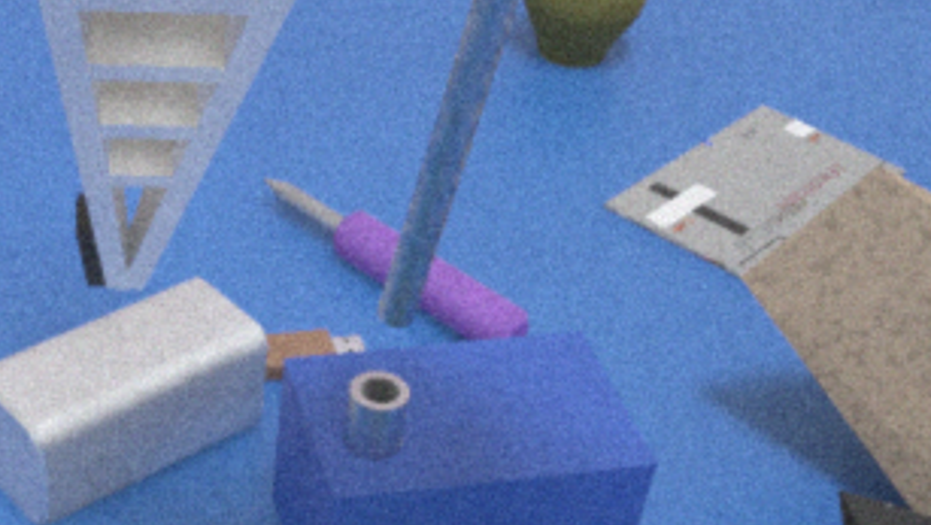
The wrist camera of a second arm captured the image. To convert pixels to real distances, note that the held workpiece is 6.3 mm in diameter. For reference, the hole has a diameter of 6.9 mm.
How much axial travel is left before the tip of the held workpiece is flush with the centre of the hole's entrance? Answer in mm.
14 mm
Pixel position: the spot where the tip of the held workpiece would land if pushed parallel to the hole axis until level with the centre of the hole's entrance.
(385, 381)
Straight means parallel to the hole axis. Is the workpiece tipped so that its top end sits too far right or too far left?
right
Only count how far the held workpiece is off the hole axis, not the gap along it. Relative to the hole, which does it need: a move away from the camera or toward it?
toward
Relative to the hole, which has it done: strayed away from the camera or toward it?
away
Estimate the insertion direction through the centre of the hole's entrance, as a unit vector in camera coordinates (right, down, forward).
[-0.04, 0.72, 0.70]
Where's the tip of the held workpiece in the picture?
(395, 315)
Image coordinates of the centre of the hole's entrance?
(379, 390)
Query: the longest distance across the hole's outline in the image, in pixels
40 px
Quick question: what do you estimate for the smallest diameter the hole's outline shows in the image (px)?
25 px
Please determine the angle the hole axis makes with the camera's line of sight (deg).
51 degrees
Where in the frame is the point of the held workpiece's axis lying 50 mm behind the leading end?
(478, 54)
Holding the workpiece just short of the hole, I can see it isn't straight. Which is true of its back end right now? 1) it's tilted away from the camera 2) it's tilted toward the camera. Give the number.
2
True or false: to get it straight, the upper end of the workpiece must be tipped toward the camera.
False
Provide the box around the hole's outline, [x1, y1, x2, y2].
[359, 377, 399, 403]
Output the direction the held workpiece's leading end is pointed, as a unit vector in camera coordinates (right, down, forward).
[-0.15, 0.66, 0.74]
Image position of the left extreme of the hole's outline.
(359, 387)
